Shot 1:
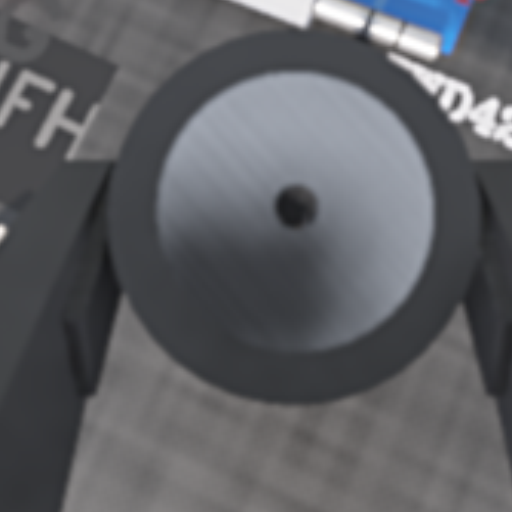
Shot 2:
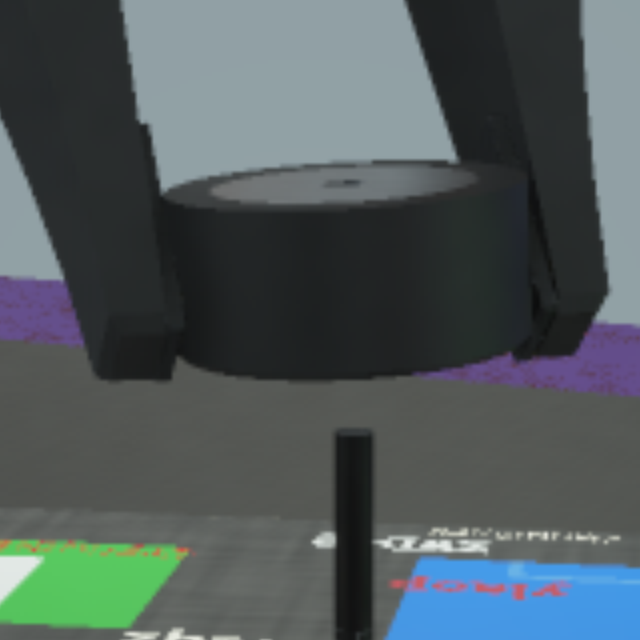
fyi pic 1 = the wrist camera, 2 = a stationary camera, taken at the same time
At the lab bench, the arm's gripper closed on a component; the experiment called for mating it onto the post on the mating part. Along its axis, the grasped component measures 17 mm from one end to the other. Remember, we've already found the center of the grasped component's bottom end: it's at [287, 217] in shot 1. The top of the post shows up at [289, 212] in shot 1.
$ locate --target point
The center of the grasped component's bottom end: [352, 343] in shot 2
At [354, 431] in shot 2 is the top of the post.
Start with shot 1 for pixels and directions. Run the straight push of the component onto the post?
Not yet. Swing the component's top 3.2 deg left, pivoting on its leading end. Move the component 1.4 mm up in the image. Then guide it straight on.
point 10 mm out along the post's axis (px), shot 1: [289, 205]
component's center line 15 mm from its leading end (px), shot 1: [295, 207]
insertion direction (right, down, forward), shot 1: [0.00, 0.25, 0.97]
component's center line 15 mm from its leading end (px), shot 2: [345, 199]
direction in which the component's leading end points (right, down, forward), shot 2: [0.05, 0.97, 0.23]
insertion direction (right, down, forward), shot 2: [0.00, 0.98, 0.21]
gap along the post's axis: 9.0 mm
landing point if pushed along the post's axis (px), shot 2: [352, 428]
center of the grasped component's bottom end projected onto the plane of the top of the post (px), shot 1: [288, 222]

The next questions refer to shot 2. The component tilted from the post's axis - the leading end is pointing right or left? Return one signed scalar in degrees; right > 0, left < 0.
+3.1

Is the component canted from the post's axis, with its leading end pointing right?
yes
